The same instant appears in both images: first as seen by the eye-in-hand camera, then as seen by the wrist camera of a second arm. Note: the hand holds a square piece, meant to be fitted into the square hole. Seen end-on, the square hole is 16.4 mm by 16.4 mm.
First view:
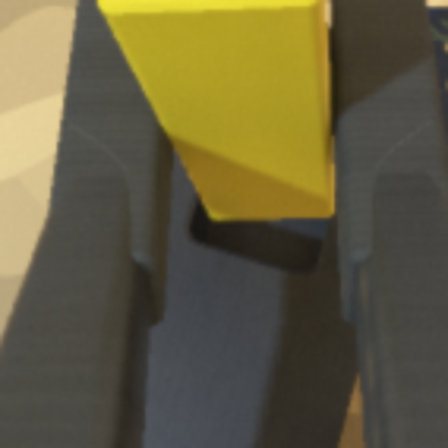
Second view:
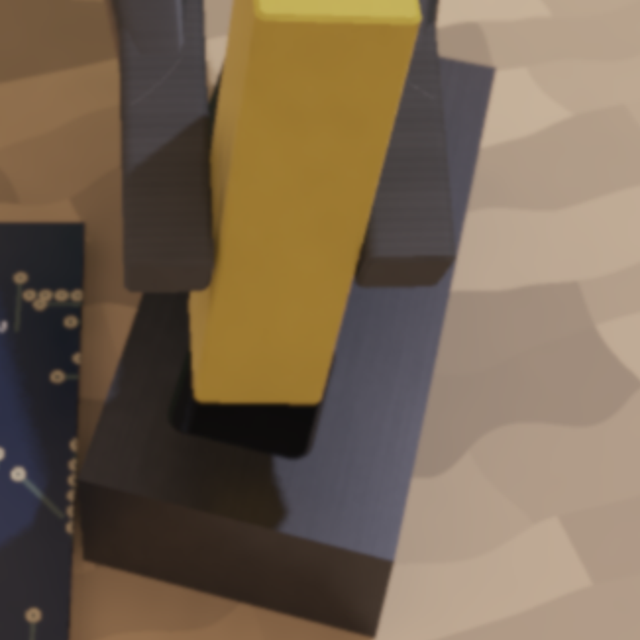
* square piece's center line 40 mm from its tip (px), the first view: (239, 29)
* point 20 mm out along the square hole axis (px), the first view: (267, 146)
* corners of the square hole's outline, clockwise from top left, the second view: (203, 314), (333, 345), (304, 459), (168, 425)
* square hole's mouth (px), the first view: (268, 193)
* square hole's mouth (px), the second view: (252, 384)
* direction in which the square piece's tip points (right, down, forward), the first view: [0.08, 0.32, 0.94]
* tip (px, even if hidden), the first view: (271, 158)
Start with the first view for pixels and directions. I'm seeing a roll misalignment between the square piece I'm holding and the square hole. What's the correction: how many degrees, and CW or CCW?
17° CW
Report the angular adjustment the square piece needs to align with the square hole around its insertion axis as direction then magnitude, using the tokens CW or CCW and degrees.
CW 17
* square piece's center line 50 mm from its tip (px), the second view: (313, 51)
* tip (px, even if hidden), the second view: (253, 350)
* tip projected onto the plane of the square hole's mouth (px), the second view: (249, 395)
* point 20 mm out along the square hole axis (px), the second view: (260, 288)
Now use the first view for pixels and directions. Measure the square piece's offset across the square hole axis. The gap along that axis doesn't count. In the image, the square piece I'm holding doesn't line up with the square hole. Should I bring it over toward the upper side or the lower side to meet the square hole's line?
lower
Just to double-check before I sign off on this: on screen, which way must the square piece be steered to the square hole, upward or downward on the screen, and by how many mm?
Downward, 1.6 mm
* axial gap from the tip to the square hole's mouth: 9.8 mm
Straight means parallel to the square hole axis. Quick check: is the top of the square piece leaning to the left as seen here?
Yes.
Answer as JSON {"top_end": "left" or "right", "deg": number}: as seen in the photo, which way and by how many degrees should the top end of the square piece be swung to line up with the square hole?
{"top_end": "right", "deg": 4}
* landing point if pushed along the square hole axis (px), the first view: (271, 180)
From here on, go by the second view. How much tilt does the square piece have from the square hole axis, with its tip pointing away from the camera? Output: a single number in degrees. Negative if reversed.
-1
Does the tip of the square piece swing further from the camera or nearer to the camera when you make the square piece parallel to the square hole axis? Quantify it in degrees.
further, 1 degree
